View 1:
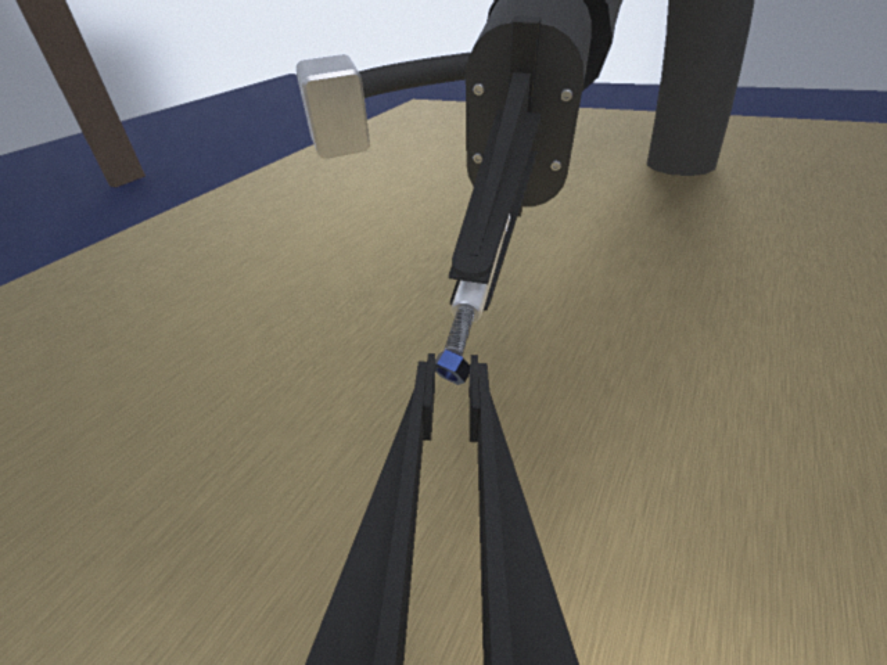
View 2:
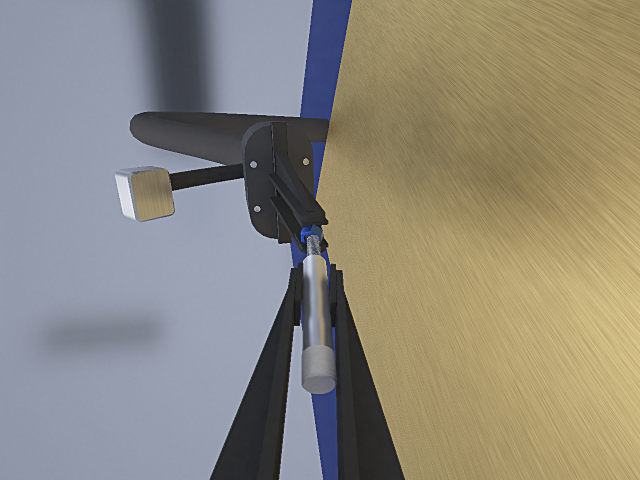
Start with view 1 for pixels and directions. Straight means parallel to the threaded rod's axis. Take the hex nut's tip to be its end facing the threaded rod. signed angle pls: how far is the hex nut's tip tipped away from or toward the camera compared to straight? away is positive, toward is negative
-17°
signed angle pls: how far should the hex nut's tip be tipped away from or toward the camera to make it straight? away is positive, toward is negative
+17°
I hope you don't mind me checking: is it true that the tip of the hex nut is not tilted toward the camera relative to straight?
No
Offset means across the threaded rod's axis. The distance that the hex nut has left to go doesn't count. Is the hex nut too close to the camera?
Yes.
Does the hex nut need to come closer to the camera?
No.
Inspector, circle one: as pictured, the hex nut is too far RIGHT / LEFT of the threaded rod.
Right
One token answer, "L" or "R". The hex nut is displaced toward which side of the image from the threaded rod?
R
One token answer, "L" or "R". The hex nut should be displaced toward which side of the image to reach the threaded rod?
L
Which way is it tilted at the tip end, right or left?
right
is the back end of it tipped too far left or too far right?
left
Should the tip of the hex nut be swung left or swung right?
It should be swung left.
